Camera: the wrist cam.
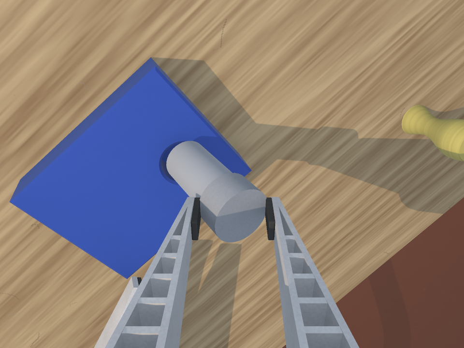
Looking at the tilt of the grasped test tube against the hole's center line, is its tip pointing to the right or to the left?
Left

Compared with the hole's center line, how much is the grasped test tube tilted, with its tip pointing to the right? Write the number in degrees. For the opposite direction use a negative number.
-14

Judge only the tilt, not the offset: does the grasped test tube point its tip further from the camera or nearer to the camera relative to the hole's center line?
Nearer

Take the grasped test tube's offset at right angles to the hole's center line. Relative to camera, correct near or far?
Far

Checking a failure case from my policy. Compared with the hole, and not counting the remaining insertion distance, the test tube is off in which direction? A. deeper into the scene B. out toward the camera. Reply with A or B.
B

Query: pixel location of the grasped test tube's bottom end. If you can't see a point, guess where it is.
[185, 159]

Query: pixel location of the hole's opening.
[183, 163]

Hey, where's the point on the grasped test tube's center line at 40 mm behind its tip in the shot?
[231, 206]

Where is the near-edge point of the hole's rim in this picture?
[176, 145]

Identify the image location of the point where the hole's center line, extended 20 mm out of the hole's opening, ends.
[191, 182]

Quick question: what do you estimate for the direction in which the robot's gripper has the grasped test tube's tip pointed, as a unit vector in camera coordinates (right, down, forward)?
[-0.53, -0.48, 0.70]

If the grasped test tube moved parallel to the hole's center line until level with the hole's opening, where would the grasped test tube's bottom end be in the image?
[183, 154]
